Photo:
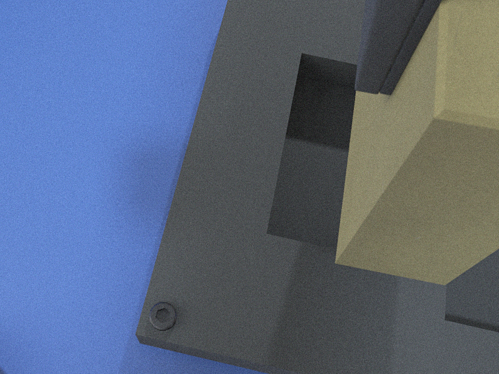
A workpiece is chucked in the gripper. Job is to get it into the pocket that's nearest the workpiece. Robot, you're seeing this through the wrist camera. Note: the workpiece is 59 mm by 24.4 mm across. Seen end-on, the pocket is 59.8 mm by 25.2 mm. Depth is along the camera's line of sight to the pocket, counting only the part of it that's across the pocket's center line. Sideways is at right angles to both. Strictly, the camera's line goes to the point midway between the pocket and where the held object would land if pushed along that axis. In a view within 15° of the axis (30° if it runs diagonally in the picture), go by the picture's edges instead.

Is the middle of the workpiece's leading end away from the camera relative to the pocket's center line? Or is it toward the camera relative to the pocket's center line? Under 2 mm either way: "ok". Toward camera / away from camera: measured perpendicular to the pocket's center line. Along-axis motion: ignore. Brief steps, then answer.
Bottom at (397, 159), pocket at (328, 145)
Gap along the axis ≈ 19.3 mm
Pushed straight in, it lands at (374, 190)
Its miss has a component of 15.1 px toward the camera
Scale that way ≈ 3.13 px/mm
Offset = 15.1 / 3.13 = 4.8 mm
So: Toward
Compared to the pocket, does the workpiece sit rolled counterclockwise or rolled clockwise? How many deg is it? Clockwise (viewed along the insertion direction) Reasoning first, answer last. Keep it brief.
Across its bottom, its midline runs from (352, 151) to (443, 168)
Matched to the pocket, that would run from (352, 150) to (443, 168)
So it's rolled about 1° counterclockwise
So: Counterclockwise, 1 degree
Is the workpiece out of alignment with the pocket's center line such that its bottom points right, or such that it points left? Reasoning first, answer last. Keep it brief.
Bottom at (397, 159)
50 mm back along its center line: (483, 27)
If it were straight, that would be at (496, 30)
The difference has a component of 12.3 px left
At about 6.19 px/mm, that's 12.3 / 6.19 = 2.0 mm
Its upper end leans asin(2.0 / 50) = 2° that way, so its bottom points right
So: Right
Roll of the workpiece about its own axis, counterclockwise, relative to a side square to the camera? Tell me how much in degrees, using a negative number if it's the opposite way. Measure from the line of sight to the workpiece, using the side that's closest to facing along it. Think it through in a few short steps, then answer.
Across its bottom, its midline runs from (352, 151) to (443, 168)
Square to the camera, that would run from (357, 135) to (439, 184)
So it's rolled about 24° counterclockwise
So: 24
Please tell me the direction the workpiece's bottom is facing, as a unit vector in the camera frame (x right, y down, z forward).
[-0.01, 0.43, 0.90]
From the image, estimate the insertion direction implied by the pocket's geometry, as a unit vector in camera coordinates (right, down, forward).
[-0.06, 0.42, 0.90]
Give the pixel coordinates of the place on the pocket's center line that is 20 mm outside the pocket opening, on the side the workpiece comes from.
(346, 109)
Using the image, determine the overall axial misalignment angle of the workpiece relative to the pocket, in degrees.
2 degrees
